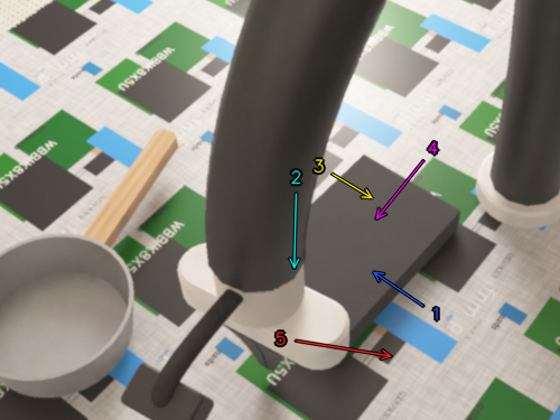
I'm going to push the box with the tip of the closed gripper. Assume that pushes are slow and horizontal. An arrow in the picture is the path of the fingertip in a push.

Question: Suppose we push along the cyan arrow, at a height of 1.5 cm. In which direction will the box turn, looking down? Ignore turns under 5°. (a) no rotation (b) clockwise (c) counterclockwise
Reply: c

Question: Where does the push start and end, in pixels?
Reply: From [296, 193] to [294, 267]
